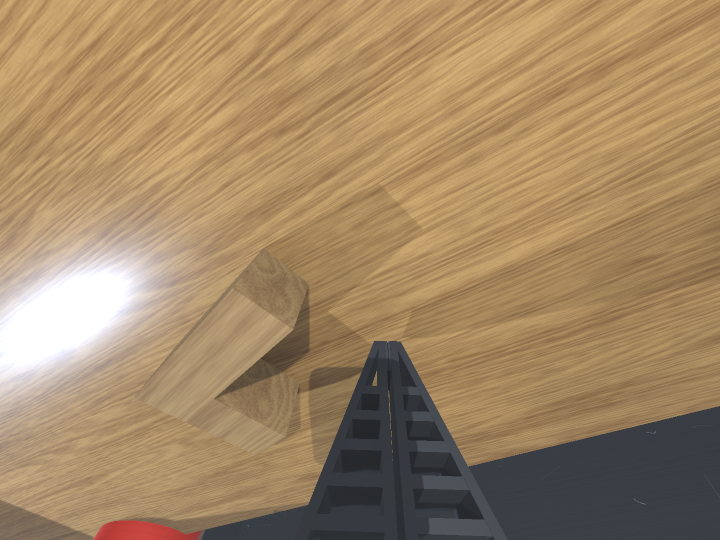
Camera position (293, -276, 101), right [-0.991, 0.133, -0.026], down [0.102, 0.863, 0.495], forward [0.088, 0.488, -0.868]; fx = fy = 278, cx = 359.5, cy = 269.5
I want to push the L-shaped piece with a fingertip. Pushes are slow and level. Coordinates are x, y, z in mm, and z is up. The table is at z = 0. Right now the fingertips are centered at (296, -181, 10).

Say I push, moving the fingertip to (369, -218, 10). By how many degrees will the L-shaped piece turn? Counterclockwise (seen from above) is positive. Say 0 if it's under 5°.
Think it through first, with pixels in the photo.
The push goes from (386, 351) to (201, 301).
In the photo, it goes mostly left.
The center of mass is at (232, 361). Projected to the push's height, it's at (236, 353).
The push's line passes above the center of mass.
Pushing left, above the center of mass, turns it counterclockwise.
Answer: 49
